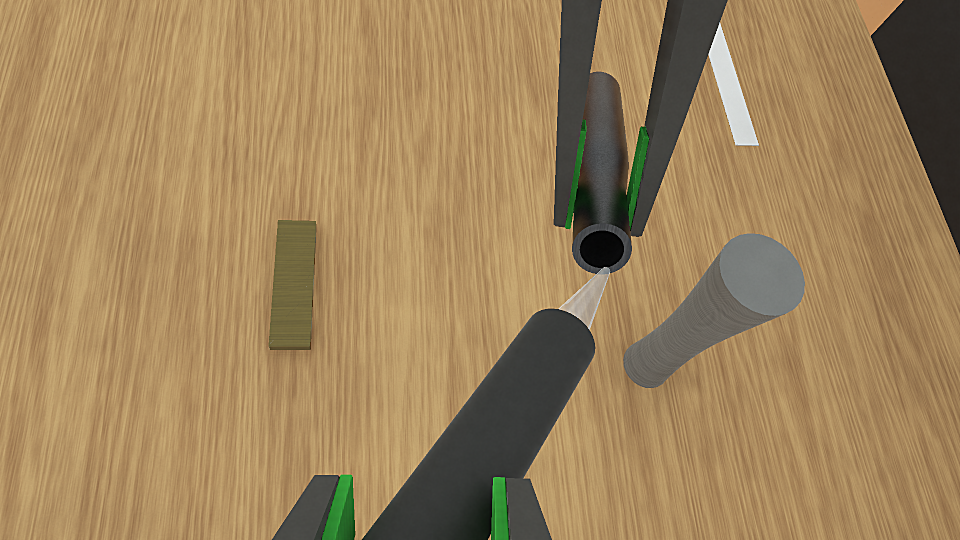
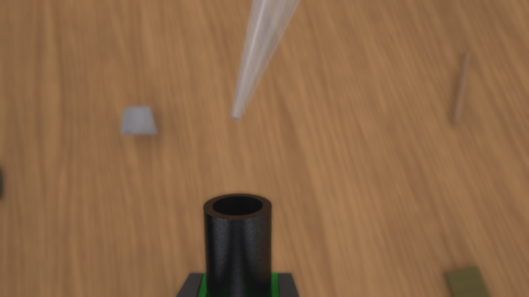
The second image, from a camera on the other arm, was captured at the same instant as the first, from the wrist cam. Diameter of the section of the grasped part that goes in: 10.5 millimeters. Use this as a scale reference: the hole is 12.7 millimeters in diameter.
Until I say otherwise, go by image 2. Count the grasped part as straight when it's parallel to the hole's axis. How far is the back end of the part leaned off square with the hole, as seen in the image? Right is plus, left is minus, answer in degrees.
19°
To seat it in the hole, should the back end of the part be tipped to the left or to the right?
left
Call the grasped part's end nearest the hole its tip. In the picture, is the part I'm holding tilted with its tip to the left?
Yes
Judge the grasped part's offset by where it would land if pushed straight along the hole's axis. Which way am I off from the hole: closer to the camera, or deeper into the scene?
Closer to the camera.
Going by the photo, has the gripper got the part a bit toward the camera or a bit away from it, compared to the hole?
A bit toward the camera, 7.4 mm.
